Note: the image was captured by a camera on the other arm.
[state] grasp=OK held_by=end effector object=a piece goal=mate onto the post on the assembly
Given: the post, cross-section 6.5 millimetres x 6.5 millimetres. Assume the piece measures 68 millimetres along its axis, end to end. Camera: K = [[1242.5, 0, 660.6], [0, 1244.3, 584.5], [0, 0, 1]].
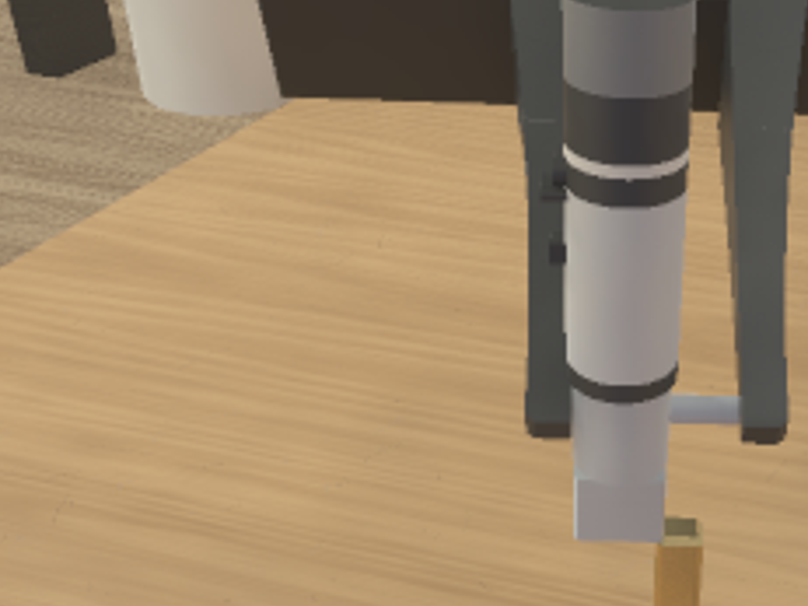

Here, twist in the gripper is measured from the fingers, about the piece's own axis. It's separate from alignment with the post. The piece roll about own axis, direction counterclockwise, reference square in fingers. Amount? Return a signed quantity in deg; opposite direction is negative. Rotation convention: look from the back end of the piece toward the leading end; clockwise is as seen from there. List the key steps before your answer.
Across its leading end, its midline runs from [575, 516] to [662, 518]
Square in the fingers, that would run from [575, 516] to [662, 518]
So it's rolled about 0°
=> 0

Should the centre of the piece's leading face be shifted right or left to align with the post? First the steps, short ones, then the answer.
Leading end at [619, 517], post at [680, 526]
Gap along the axis ≈ 0.2 mm
Pushed straight on, it lands at [619, 518]
Its miss has a component of 61.5 px left
Scale that way ≈ 7.2 px/mm
Offset = 61.5 / 7.2 = 8.5 mm
=> Right

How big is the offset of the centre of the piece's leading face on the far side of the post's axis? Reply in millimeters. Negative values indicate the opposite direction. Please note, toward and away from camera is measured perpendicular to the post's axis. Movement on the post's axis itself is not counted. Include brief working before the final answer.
Leading end at [619, 517], post at [680, 526]
Gap along the axis ≈ 0.2 mm
Pushed straight on, it lands at [619, 518]
Its miss has a component of 6.4 px away from the camera
Scale that way ≈ 4.17 px/mm
Offset = 6.4 / 4.17 = 1.5 mm
=> 1.5

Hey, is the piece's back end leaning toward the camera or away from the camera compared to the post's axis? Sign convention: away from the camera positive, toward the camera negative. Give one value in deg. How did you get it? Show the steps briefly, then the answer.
If it were straight, the piece would be seen about 55° from end-on
It's seen about 55° from end-on
Its back end leans 55 - 55 = 0°
=> 0
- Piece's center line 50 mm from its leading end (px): [626, 158]
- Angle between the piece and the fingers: 72 degrees
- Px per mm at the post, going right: 7.2
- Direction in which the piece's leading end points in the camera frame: [-0.04, 0.79, 0.62]
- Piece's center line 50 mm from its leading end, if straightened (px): [626, 158]
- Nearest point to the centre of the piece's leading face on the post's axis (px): [680, 526]
